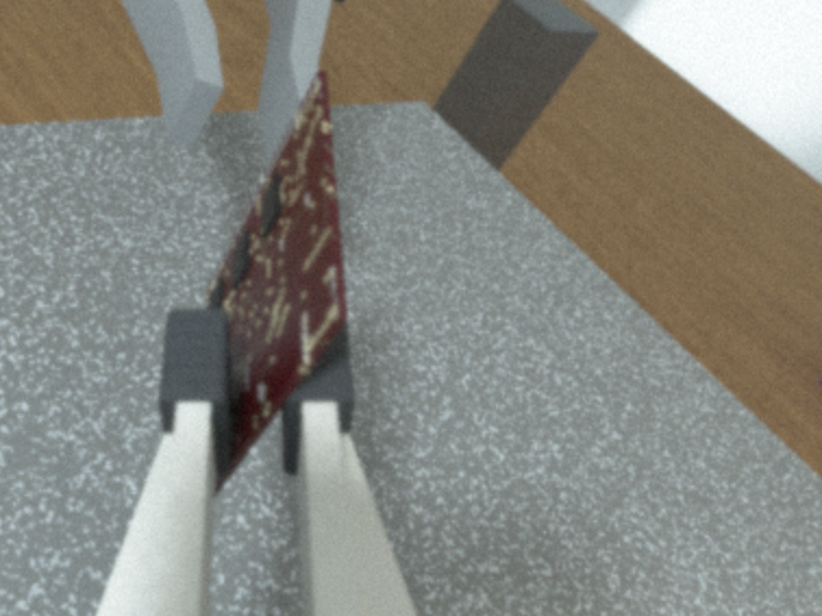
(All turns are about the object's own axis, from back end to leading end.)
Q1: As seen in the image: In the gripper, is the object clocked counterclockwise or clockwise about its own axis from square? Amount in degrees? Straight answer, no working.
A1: Clockwise, 22°
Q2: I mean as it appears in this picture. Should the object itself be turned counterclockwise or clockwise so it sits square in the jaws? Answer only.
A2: Counterclockwise
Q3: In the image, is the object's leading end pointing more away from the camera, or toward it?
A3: Away
